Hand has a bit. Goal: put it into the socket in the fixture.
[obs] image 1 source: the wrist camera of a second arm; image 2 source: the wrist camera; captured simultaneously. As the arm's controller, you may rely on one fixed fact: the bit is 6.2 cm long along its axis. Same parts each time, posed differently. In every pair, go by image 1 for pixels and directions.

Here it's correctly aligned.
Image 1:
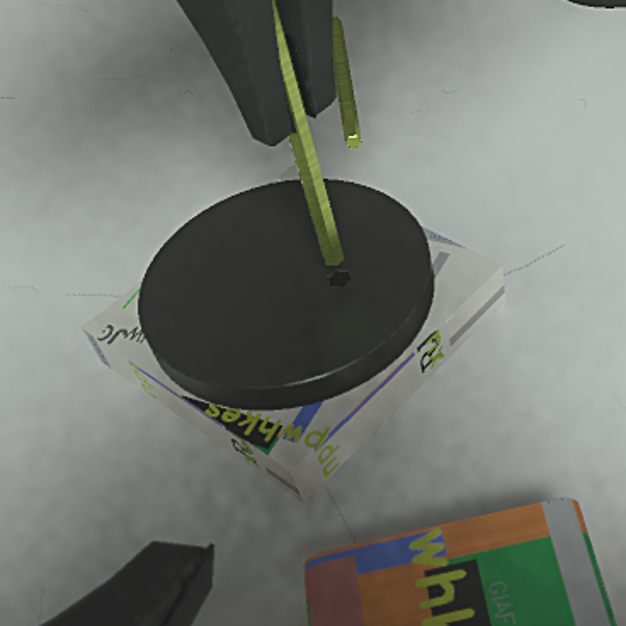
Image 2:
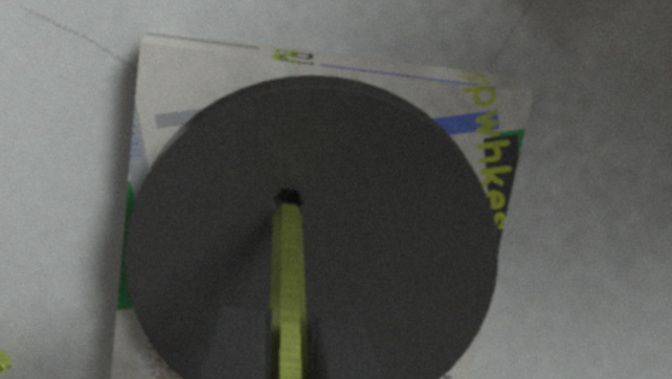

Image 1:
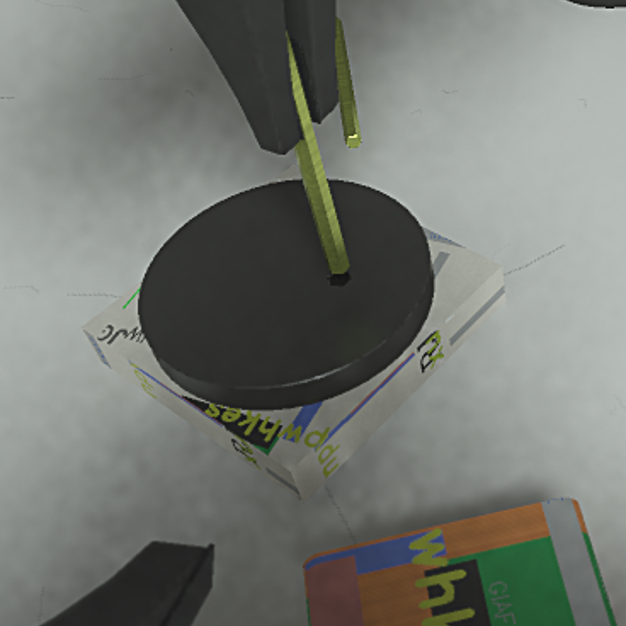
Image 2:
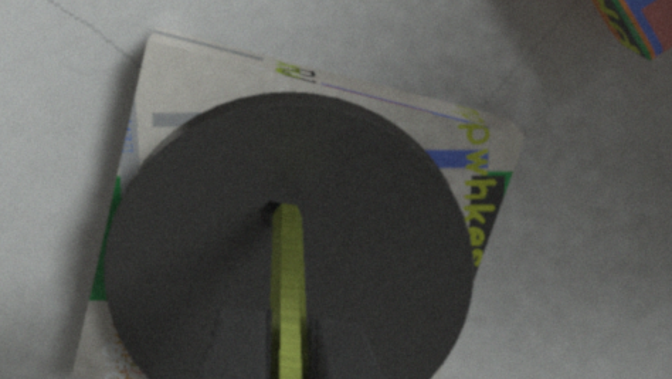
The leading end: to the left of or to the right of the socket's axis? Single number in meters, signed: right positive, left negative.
0.0005

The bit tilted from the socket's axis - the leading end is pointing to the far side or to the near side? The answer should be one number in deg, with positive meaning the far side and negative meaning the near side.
0

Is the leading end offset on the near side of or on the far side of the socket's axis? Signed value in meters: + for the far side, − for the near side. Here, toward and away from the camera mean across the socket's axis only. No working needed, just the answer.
-0.0034

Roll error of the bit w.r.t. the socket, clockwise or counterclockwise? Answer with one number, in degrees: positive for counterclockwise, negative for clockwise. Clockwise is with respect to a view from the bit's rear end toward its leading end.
7
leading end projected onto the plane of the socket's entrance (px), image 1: x=344, y=287

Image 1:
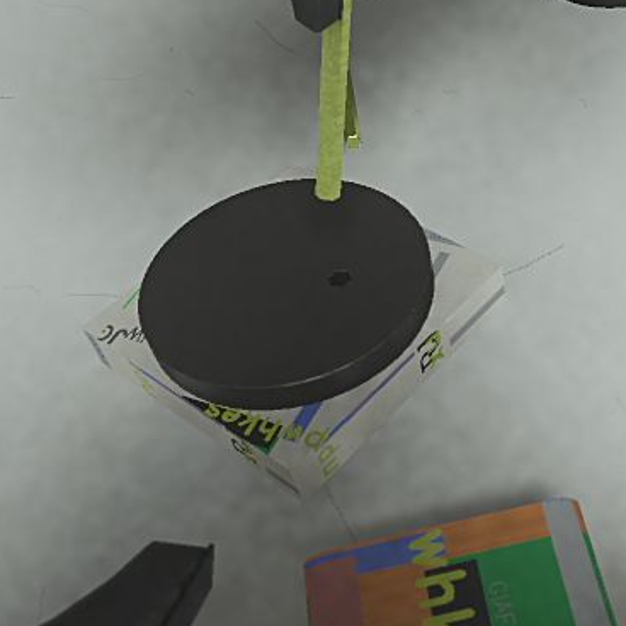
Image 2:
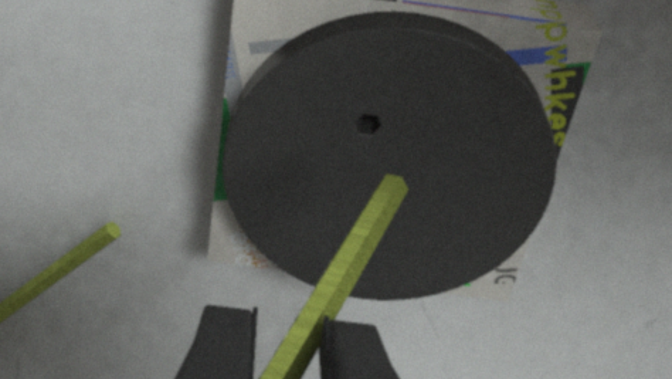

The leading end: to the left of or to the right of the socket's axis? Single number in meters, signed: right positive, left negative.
0.0021

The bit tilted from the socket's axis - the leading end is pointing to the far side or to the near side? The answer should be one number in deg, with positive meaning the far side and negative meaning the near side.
-12

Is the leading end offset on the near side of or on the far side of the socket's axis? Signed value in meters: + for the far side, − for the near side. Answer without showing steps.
-0.0069

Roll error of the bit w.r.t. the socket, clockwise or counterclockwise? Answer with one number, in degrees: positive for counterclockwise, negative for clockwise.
9
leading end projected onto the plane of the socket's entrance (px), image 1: x=355, y=297

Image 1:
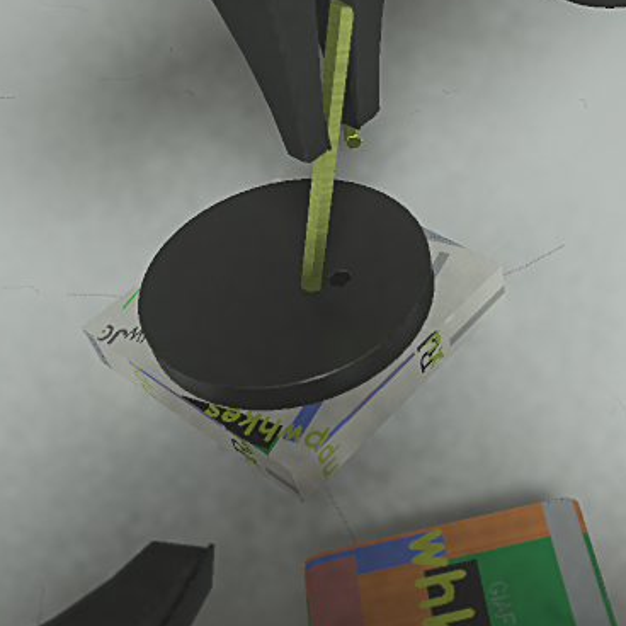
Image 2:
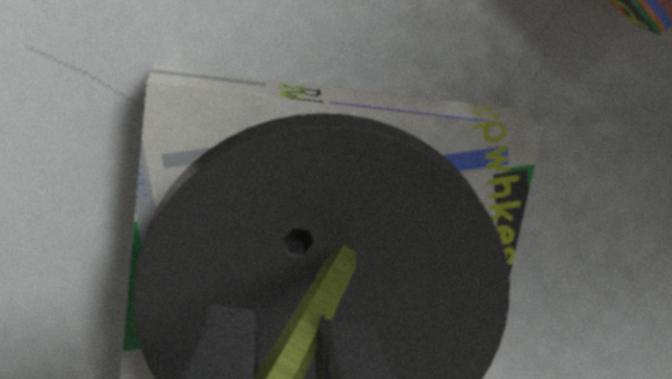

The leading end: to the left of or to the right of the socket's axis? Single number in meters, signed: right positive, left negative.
-0.0061

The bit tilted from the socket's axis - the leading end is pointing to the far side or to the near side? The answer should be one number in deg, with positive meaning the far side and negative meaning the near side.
-1

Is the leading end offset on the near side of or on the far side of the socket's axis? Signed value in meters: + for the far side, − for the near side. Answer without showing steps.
-0.0038

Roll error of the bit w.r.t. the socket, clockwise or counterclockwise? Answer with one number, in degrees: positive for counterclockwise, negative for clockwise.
-20
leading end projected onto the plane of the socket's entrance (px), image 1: x=314, y=297

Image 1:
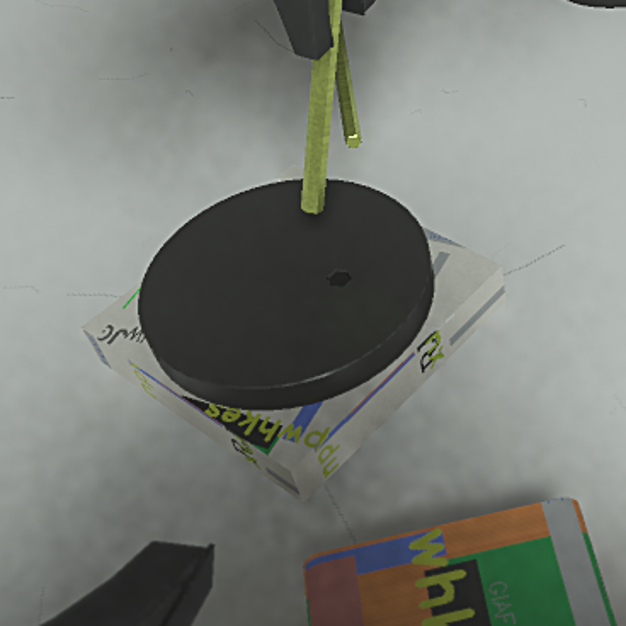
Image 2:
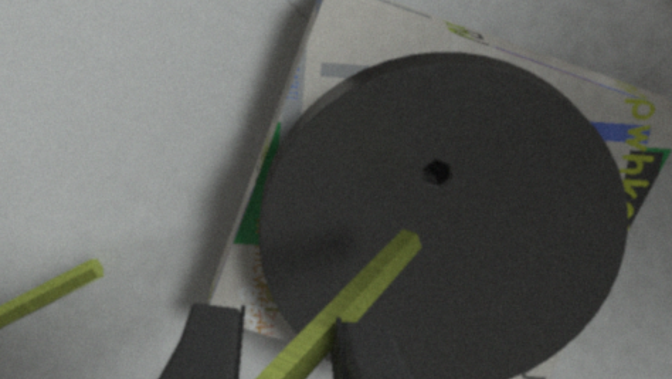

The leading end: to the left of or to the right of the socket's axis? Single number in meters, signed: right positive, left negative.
-0.0016

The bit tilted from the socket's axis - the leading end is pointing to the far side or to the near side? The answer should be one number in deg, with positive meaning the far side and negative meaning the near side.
-16

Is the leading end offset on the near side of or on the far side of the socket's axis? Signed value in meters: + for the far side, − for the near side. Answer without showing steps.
0.0085

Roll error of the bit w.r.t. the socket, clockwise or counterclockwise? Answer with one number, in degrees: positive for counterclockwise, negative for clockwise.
12
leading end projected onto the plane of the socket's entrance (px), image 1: x=324, y=253

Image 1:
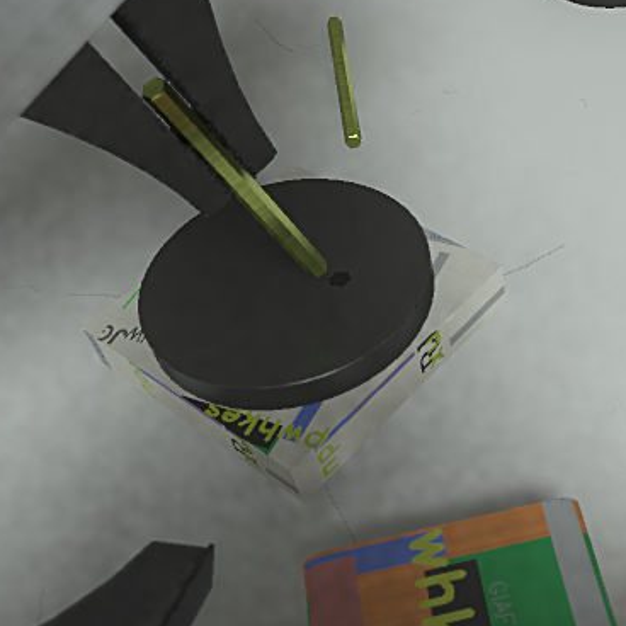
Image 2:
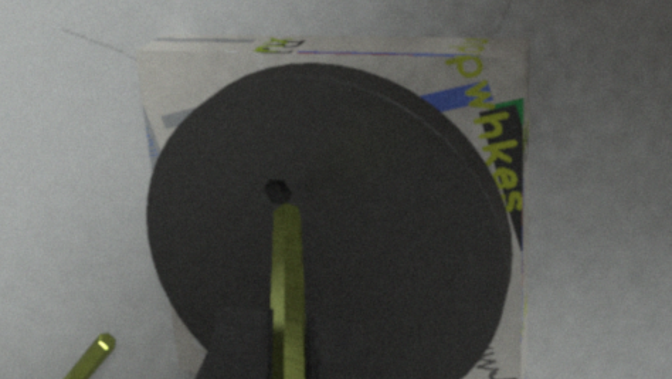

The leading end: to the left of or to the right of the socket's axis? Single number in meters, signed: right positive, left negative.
-0.0036

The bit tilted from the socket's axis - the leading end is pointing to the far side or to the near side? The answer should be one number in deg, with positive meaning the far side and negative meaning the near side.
14

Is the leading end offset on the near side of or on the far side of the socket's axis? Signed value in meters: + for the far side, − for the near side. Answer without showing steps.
-0.0010

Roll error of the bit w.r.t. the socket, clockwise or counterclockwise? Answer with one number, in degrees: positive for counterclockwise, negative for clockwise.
-23
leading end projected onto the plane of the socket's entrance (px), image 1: x=323, y=285
